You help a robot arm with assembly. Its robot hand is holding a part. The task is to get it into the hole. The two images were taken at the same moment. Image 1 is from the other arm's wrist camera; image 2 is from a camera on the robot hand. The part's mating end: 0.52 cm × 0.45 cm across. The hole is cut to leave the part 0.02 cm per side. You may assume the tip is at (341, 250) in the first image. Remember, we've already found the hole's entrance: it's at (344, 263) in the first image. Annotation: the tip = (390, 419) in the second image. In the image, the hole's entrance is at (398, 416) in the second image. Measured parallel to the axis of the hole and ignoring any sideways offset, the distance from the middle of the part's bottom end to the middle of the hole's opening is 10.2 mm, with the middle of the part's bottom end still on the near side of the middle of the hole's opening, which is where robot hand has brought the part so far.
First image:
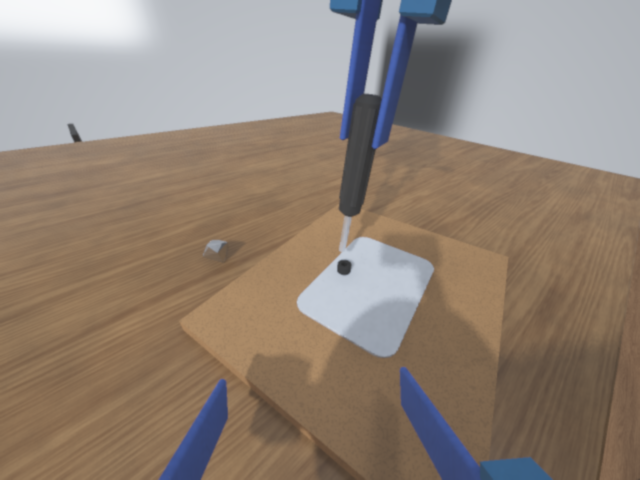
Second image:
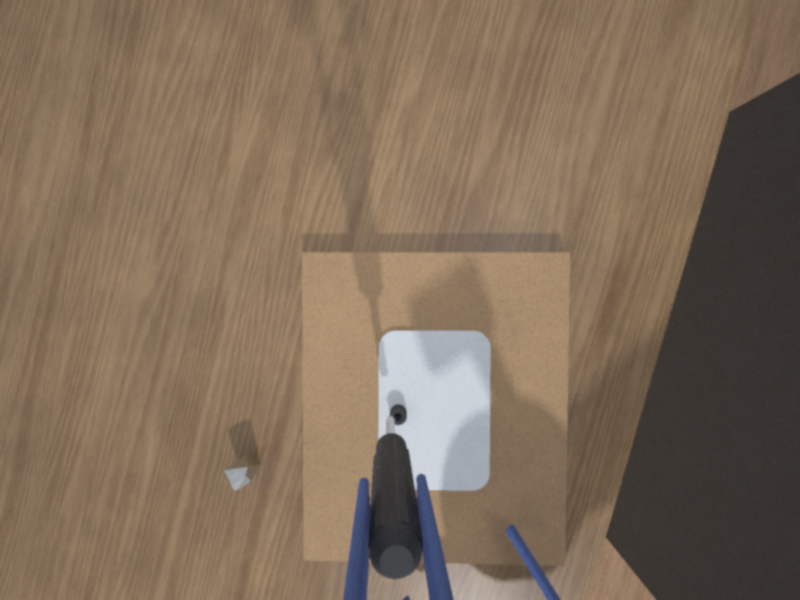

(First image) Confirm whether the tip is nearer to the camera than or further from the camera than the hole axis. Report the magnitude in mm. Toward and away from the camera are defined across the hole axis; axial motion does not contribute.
3.8 mm further

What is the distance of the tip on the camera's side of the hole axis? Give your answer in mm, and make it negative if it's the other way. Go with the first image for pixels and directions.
-3.8

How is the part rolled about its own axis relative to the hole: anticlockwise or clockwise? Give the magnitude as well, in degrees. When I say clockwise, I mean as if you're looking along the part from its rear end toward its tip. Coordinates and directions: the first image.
Unclear from this view: somewhere between 9 deg clockwise and 20 deg anticlockwise. I'd look again from closer, or from another side.

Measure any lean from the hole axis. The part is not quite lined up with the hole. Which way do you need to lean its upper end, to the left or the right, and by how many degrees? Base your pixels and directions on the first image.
To the left, 4°

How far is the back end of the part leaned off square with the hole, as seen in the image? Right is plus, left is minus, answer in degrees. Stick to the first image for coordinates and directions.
4°

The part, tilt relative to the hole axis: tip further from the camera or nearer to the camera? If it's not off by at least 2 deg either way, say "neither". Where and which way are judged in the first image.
neither

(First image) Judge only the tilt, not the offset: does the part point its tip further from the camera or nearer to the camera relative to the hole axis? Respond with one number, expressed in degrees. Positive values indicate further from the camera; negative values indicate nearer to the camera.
1
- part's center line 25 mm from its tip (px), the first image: (346, 224)
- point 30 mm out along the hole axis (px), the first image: (348, 232)
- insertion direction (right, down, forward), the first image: [-0.03, 0.81, 0.59]
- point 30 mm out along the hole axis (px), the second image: (396, 437)
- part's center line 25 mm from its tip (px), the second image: (390, 437)
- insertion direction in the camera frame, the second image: [0.02, -0.03, 1.00]
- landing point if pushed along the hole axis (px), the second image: (390, 413)
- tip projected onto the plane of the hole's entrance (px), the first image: (340, 260)
